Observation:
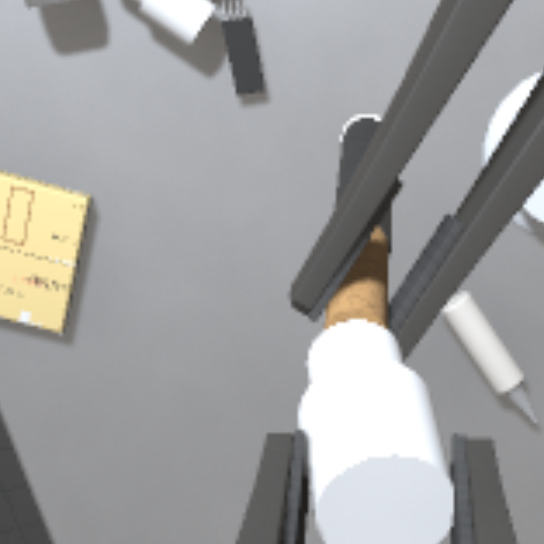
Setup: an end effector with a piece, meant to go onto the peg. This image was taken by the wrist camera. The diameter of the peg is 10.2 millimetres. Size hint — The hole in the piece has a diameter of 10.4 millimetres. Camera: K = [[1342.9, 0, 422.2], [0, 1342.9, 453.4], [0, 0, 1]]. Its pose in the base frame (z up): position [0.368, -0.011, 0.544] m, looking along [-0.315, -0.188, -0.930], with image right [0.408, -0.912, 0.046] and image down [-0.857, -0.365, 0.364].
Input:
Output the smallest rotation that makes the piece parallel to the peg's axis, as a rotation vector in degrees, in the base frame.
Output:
[-10, 5, -1]

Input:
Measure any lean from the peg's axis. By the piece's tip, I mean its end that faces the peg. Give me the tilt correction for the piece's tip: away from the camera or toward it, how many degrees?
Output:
Away from the camera, 8°

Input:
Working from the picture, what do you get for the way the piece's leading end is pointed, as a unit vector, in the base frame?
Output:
[0.19, 0.21, -0.96]

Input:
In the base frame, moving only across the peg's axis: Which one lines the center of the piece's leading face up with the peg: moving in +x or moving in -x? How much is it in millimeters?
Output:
-x, 0.1 mm

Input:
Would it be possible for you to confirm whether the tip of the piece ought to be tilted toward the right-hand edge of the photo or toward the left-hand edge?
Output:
It ought to be tilted toward the right-hand edge.

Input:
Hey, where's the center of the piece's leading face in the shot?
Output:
(354, 360)

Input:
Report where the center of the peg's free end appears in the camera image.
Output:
(355, 339)

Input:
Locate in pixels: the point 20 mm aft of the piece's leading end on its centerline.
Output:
(370, 436)

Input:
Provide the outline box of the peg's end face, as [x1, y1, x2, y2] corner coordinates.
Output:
[323, 309, 387, 368]

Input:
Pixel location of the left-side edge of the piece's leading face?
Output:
(307, 361)

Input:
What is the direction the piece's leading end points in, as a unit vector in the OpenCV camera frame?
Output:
[-0.15, -0.59, 0.79]

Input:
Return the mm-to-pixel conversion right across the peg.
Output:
6.4

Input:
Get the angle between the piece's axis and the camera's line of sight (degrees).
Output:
33 degrees

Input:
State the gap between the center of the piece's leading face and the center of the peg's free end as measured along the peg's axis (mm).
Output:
8.2 mm

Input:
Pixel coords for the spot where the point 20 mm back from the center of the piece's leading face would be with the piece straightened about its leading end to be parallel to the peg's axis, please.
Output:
(351, 419)

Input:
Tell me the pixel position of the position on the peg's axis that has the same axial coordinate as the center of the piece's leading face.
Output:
(354, 360)

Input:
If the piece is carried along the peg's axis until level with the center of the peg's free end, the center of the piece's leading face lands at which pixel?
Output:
(355, 338)
